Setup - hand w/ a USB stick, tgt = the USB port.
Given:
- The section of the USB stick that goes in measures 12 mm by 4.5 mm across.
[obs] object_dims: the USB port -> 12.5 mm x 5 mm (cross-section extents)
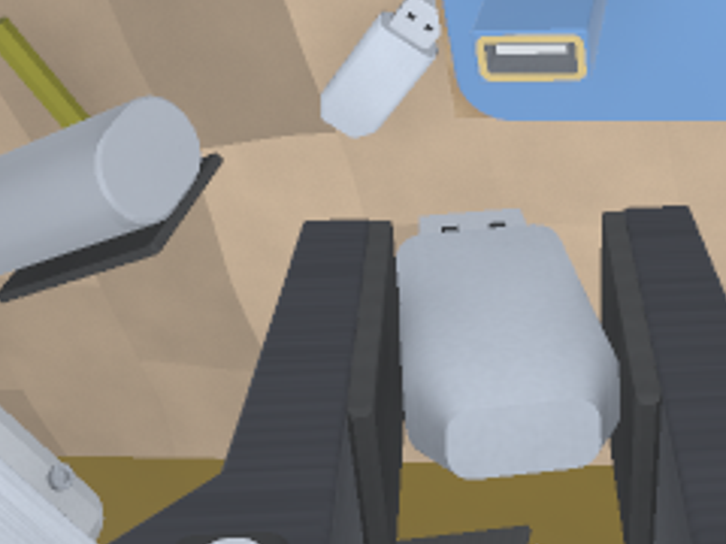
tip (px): (470, 229)
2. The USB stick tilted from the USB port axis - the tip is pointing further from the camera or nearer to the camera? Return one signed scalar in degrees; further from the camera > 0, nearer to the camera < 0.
25
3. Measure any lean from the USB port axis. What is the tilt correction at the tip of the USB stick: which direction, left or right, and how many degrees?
Right, 10°
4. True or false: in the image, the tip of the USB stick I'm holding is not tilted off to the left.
False
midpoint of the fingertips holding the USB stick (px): (500, 297)
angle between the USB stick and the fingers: 16°
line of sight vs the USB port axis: 33°
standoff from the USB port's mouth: 30.1 mm
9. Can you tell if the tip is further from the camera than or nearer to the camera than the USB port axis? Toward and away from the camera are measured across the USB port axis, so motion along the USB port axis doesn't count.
further
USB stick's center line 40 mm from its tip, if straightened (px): (386, 519)
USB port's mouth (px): (531, 58)
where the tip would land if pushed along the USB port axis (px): (511, 87)
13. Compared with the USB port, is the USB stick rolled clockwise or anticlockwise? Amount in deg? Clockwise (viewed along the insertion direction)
clockwise, 3°
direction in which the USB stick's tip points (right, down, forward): [-0.13, -0.26, 0.96]
